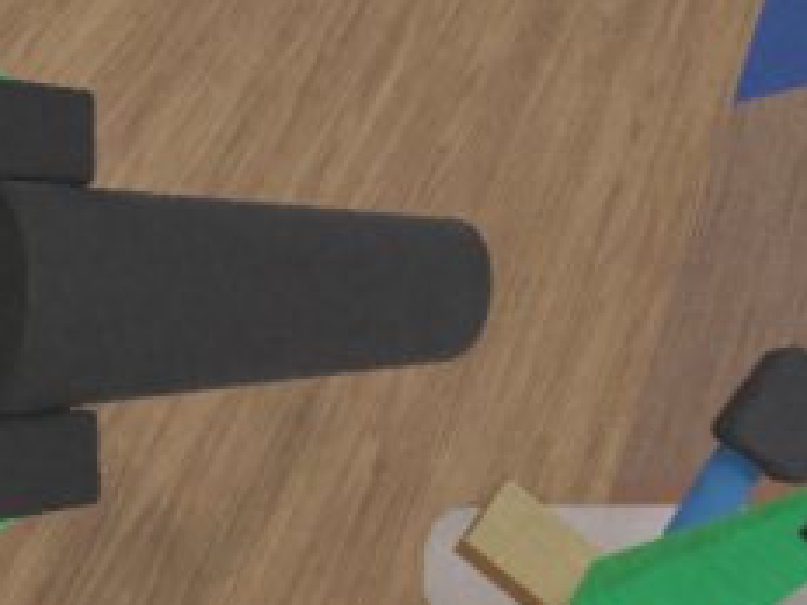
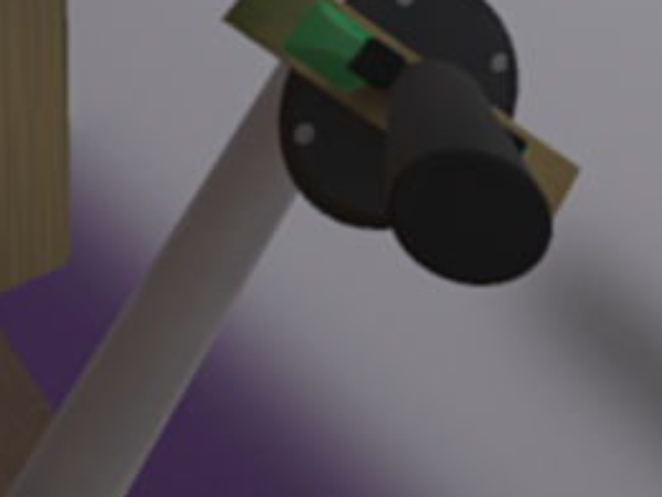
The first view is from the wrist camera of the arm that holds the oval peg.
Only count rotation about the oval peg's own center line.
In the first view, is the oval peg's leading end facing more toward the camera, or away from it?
Away

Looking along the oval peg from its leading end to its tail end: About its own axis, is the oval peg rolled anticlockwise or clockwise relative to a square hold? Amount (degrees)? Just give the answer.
9.0 degrees anticlockwise

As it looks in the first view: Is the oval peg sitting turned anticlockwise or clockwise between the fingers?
Clockwise

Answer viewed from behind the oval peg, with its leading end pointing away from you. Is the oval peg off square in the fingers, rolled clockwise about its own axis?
Yes

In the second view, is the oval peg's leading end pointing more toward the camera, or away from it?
Toward
